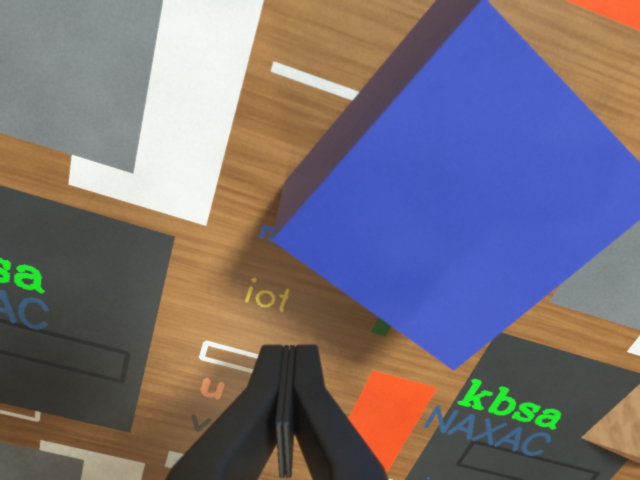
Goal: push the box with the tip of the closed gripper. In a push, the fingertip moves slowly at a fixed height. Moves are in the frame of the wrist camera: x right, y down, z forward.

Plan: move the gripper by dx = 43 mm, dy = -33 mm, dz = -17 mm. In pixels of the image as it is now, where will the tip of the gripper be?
(454, 258)

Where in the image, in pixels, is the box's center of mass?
(445, 187)

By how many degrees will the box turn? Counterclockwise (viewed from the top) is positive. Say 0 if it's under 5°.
21

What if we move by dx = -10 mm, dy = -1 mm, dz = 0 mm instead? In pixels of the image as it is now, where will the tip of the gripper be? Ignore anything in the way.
(257, 367)
